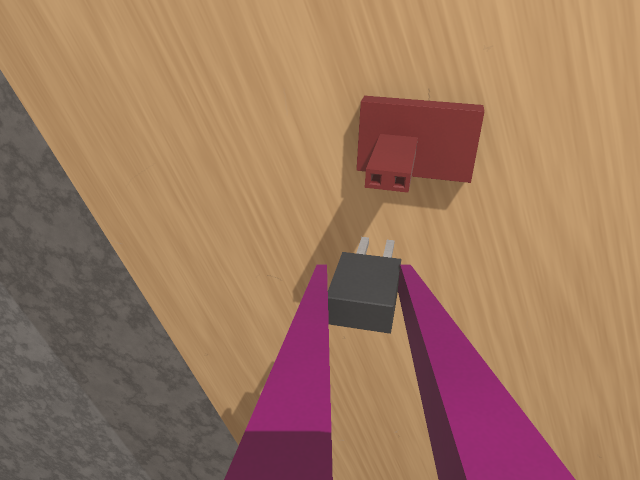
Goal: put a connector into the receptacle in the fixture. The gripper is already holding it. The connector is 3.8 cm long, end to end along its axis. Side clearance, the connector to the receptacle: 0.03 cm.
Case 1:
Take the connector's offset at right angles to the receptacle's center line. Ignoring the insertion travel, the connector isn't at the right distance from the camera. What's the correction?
Bring it closer to the camera.

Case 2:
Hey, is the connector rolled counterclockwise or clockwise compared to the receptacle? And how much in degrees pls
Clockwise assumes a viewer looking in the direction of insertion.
1° counterclockwise

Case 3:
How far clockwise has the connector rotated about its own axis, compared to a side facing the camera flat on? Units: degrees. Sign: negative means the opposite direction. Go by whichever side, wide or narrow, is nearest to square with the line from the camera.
-9

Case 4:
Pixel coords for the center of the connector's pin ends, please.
(377, 241)

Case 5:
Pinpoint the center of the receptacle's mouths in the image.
(387, 180)

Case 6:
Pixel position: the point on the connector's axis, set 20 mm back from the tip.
(368, 276)

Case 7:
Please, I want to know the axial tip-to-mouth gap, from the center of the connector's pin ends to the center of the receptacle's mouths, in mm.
17.5

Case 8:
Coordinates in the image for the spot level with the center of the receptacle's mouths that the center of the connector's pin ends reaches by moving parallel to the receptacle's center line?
(384, 216)

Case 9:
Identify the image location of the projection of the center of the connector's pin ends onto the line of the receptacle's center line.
(380, 203)

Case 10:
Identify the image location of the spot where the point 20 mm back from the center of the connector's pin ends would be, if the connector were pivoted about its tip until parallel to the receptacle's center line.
(368, 276)
